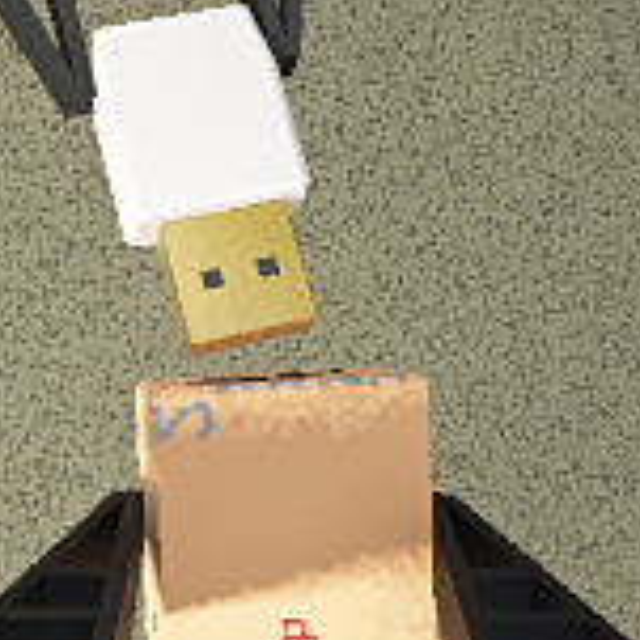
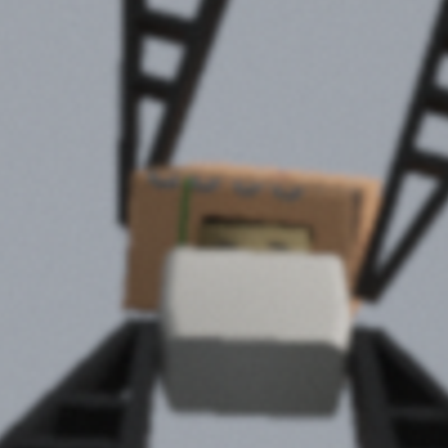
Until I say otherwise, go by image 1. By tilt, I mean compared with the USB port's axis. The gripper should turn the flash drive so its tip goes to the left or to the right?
So the tip goes to the left.
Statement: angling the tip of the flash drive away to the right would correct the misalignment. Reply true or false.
false
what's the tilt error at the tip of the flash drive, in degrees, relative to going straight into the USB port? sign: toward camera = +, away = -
+15°
